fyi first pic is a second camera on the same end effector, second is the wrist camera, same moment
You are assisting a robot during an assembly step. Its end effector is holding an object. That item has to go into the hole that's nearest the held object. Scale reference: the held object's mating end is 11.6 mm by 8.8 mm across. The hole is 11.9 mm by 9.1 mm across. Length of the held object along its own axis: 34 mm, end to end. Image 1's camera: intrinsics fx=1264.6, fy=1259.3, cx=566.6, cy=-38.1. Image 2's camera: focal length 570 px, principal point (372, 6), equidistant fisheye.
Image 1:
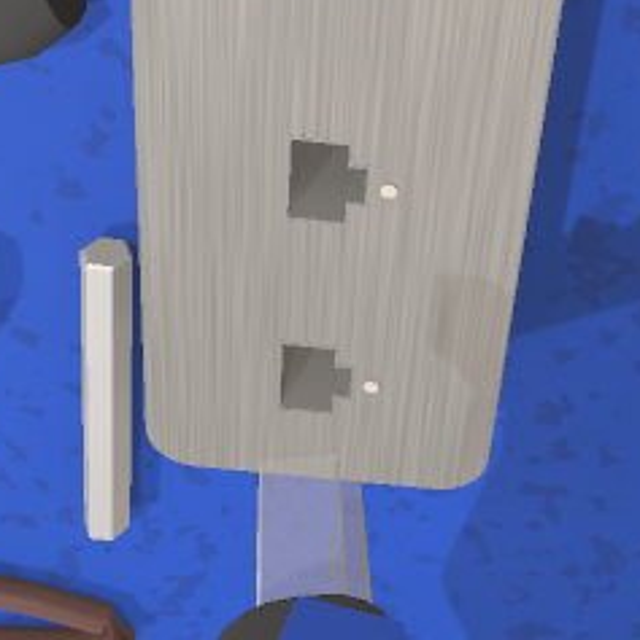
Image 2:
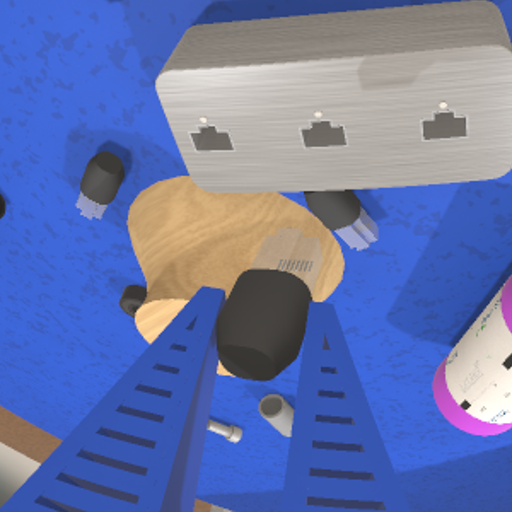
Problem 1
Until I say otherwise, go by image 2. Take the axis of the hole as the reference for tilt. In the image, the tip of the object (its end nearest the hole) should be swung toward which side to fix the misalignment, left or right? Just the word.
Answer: left

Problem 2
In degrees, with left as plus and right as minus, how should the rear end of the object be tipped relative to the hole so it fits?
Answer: -8°

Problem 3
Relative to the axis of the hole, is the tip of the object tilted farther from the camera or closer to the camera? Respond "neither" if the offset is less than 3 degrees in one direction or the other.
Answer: farther

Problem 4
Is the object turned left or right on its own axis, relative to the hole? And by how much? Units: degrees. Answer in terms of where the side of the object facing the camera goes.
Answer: 0 degrees

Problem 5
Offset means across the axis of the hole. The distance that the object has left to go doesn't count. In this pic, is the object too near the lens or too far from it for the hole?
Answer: Too near

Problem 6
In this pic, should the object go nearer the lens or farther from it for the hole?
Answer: Farther

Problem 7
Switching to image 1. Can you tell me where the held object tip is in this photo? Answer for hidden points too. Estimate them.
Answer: (296, 502)

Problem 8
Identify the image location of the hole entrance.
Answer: (318, 181)

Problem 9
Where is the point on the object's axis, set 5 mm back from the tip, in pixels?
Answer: (298, 549)

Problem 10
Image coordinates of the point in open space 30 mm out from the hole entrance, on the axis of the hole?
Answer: (265, 375)

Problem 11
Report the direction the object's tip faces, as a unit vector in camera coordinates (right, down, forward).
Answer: [-0.22, -0.44, 0.87]

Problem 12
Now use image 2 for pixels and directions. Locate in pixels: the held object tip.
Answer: (295, 247)

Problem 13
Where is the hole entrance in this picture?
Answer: (323, 137)

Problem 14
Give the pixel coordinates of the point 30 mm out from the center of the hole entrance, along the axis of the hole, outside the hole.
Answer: (310, 216)

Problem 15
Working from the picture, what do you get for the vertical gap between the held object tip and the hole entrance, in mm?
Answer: 44

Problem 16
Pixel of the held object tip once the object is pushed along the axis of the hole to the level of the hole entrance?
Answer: (318, 121)

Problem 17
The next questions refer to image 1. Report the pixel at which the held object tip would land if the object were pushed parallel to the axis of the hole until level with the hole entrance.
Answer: (366, 183)

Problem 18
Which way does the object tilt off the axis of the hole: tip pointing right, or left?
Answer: left
